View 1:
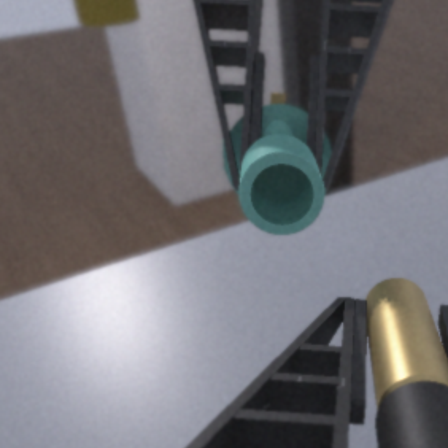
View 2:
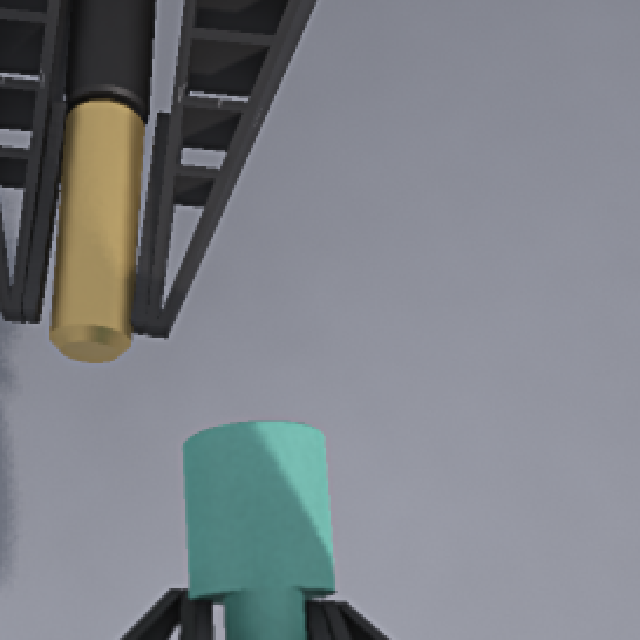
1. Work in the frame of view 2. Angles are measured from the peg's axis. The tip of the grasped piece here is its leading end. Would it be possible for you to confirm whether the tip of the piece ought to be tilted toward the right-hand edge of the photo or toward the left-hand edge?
It ought to be tilted toward the right-hand edge.

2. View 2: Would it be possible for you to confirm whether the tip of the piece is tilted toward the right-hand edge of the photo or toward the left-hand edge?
It is tilted toward the left-hand edge.

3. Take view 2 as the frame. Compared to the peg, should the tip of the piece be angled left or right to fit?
Right.

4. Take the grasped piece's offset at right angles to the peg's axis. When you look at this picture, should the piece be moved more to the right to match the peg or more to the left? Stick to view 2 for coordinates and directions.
left

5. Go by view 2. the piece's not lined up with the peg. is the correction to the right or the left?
to the left

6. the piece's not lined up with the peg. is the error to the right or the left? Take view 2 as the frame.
to the right

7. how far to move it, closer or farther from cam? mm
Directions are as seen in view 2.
farther, 16.4 mm

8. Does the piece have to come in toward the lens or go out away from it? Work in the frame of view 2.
out

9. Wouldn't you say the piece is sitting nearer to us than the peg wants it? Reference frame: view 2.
Yes
